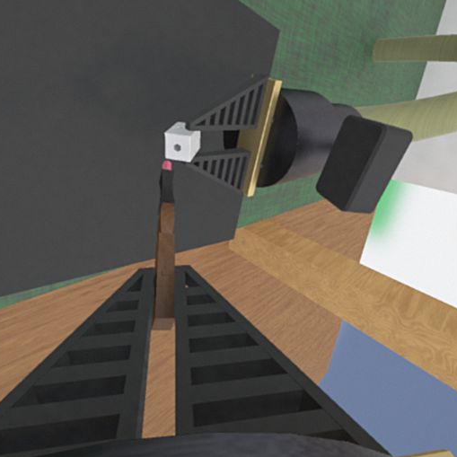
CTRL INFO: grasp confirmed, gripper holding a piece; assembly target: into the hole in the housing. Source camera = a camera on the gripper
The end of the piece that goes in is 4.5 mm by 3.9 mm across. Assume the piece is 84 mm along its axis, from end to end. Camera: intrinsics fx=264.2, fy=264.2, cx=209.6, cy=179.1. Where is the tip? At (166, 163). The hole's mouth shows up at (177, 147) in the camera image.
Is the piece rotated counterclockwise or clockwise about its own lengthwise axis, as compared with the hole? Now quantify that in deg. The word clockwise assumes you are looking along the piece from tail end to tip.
Can't tell exactly from this view: probably between 28° clockwise and 5° counterclockwise. A closer look or another angle would help.

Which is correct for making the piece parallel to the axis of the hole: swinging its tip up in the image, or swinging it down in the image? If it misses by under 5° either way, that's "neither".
Down

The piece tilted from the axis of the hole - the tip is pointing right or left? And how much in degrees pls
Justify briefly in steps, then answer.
Tip at (166, 163)
50 mm back along its center line: (165, 234)
If it were straight, that would be at (119, 217)
The difference has a component of 39.5 px right
At about 2.42 px/mm, that's 39.5 / 2.42 = 16.3 mm
Its tail end leans asin(16.3 / 50) = 19° that way, so its tip points left
So: Left, 19°

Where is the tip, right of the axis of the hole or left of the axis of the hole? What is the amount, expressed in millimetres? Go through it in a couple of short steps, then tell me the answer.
Tip at (166, 163), hole at (177, 147)
Gap along the axis ≈ 17.1 mm
Pushed straight in, it lands at (177, 151)
Its miss has a component of 0.4 px left
Scale that way ≈ 1.6 px/mm
Offset = 0.4 / 1.6 = 0.2 mm
So: Left, 0.2 mm

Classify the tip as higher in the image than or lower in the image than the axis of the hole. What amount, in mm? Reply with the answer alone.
Lower, 2.6 mm

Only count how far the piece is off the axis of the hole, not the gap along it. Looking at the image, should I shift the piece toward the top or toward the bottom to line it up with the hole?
Shift it toward the top of the image.
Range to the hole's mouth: 15.9 cm
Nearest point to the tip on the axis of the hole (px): (167, 159)
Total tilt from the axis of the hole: 21°
